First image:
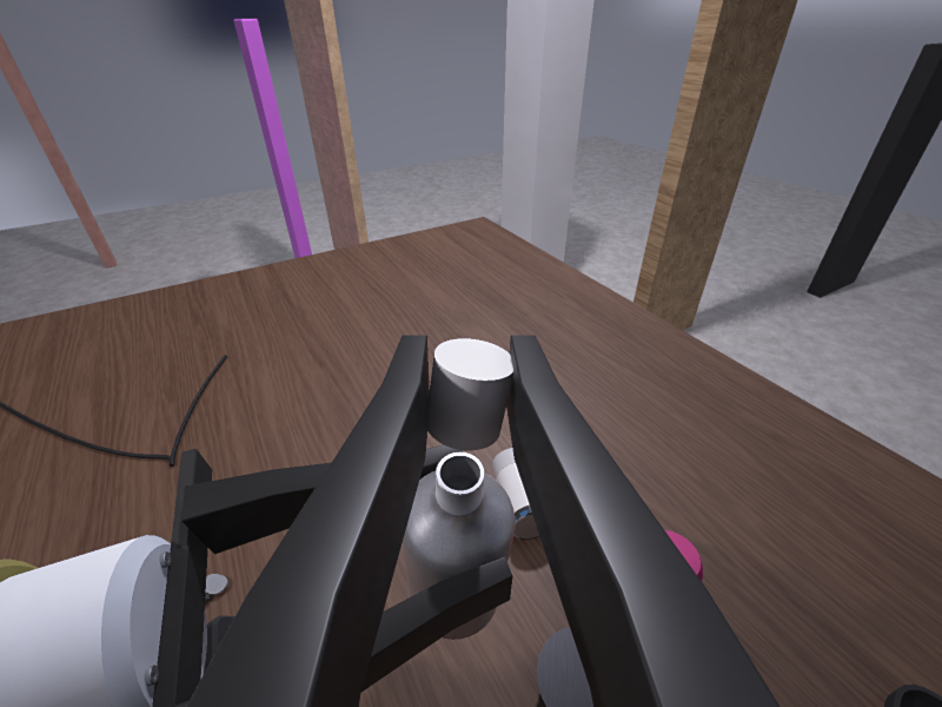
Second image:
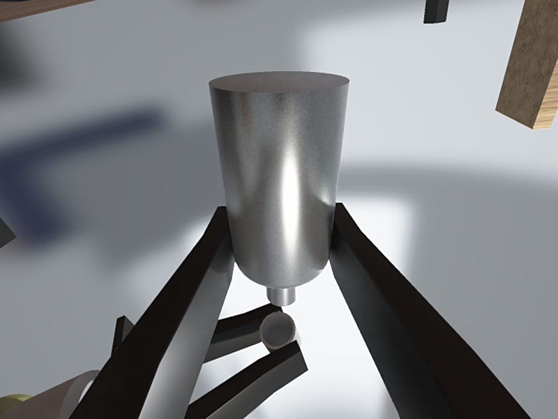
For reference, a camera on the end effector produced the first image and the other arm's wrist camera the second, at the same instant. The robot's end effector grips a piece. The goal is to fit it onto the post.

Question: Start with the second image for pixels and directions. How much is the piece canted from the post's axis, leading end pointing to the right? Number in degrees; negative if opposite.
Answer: -11.2

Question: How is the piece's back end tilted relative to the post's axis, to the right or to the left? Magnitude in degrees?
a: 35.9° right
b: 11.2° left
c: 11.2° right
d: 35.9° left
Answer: c

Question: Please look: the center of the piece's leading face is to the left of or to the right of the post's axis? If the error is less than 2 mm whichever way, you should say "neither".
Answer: left

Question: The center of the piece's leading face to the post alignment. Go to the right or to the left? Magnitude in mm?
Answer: right, 3.1 mm

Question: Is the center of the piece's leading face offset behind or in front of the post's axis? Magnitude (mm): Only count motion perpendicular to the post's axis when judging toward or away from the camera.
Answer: in front, 1.2 mm

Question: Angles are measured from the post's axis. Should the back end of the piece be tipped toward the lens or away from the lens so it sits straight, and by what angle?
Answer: Toward the lens, 11.2°

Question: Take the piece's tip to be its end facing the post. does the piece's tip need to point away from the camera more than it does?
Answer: yes

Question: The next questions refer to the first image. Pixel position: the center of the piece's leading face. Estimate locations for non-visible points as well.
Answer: (462, 425)

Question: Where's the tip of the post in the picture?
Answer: (460, 472)

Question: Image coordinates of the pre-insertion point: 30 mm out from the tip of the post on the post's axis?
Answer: (463, 411)

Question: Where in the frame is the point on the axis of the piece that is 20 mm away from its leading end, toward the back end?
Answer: (474, 362)

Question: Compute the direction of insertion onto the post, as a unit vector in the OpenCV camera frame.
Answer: [-0.04, 0.73, 0.68]

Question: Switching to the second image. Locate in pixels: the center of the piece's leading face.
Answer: (277, 329)

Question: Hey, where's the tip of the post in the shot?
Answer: (282, 293)

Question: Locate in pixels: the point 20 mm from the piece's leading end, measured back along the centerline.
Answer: (284, 342)

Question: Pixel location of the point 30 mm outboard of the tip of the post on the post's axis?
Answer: (282, 329)

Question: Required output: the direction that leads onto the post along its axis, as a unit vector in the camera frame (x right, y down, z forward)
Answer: [-0.02, -0.84, -0.55]

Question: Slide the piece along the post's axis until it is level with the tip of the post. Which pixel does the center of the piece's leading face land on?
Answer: (276, 295)

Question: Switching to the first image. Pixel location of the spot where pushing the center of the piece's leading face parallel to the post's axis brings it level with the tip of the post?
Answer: (460, 481)

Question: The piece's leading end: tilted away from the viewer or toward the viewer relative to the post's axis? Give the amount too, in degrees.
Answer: toward, 14.6°

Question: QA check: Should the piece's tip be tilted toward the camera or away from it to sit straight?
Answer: The tip should be tilted 14.6° away from the camera.

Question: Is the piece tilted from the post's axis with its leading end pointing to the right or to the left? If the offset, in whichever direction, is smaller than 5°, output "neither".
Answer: left

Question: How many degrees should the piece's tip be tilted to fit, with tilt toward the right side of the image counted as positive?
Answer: 6.0°
